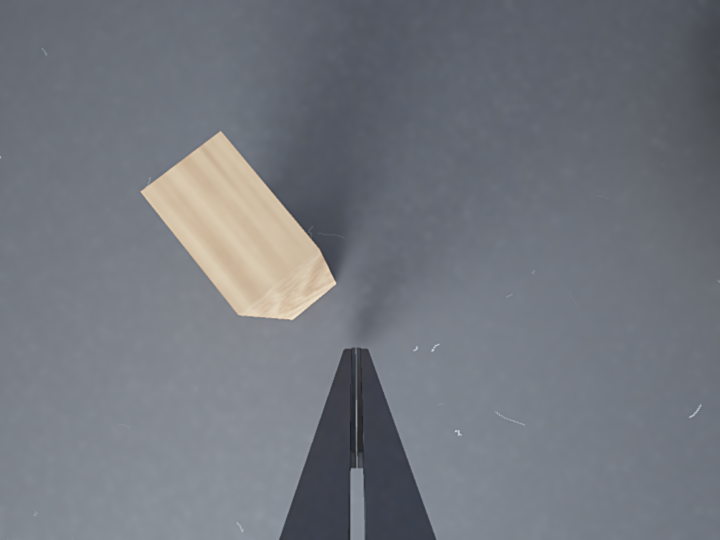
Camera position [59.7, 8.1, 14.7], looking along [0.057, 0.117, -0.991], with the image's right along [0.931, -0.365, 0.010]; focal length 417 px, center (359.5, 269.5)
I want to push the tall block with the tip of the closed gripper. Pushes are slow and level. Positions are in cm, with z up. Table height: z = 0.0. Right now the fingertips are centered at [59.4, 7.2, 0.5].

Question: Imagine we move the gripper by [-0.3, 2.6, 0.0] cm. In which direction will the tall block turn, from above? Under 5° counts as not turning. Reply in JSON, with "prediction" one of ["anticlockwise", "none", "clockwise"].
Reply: {"prediction": "anticlockwise"}

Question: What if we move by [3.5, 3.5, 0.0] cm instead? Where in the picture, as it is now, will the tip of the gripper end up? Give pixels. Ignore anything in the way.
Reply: [413, 221]
